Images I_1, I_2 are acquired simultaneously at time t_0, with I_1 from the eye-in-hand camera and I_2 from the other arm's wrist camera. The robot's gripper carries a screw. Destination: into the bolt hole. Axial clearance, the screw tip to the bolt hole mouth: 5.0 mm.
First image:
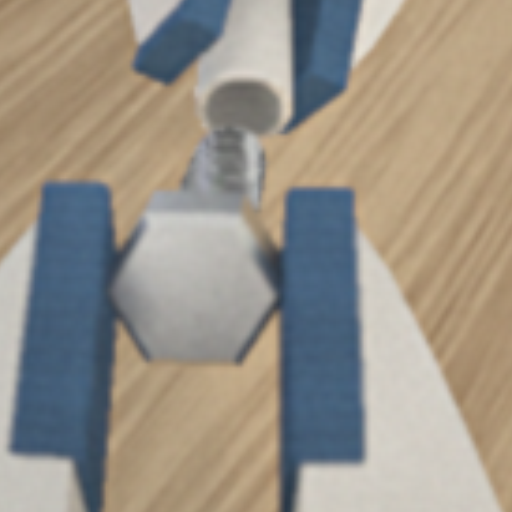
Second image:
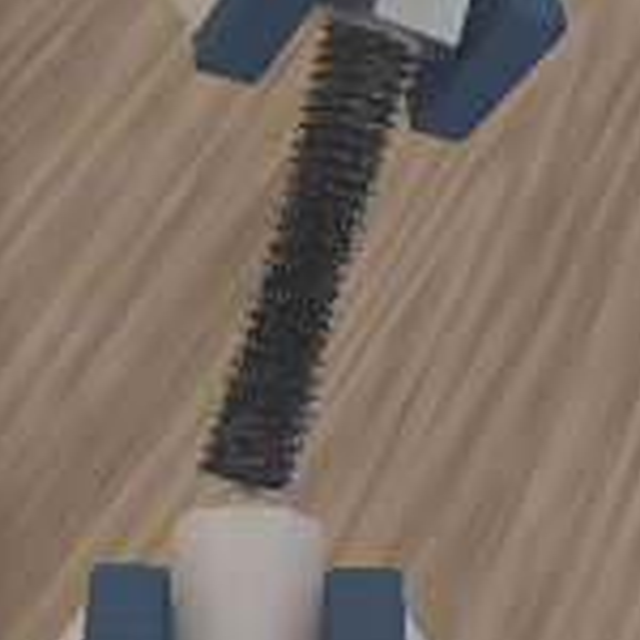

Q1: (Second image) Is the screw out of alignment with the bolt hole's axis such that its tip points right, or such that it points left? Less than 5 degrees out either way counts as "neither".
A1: left
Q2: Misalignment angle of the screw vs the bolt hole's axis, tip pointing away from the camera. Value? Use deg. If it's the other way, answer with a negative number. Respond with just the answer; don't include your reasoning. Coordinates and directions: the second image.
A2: 25
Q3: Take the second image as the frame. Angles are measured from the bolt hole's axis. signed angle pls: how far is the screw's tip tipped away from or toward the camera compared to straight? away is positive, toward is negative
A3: +25°
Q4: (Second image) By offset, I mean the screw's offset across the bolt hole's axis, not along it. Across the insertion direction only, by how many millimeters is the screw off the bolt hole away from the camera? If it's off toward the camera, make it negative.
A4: +5 mm
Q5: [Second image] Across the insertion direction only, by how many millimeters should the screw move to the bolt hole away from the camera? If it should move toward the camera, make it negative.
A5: -5 mm
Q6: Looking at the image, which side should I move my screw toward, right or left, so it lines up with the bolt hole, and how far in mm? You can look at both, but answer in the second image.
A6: Right, 1 mm
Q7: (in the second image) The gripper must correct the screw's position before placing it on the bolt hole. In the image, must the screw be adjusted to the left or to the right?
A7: To the right
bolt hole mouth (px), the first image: (243, 109)
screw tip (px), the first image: (230, 160)
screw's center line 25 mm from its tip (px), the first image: (215, 212)
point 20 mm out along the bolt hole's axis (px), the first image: (239, 214)
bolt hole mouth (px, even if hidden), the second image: (249, 523)
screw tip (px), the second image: (242, 485)
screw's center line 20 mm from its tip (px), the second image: (302, 279)
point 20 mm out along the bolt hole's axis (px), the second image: (254, 317)
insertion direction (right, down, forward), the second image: [-0.01, 0.91, -0.40]
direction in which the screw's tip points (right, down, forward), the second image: [-0.28, 0.96, 0.01]
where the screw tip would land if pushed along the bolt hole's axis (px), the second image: (241, 537)
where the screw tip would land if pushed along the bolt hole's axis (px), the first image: (231, 135)
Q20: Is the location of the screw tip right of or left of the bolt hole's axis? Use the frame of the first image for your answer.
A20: left
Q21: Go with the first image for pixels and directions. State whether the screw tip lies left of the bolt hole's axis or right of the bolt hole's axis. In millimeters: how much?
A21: 2 mm left
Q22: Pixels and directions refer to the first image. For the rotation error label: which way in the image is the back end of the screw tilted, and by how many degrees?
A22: Left, 3°
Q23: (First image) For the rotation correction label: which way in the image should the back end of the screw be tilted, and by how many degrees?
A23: Right, 3°
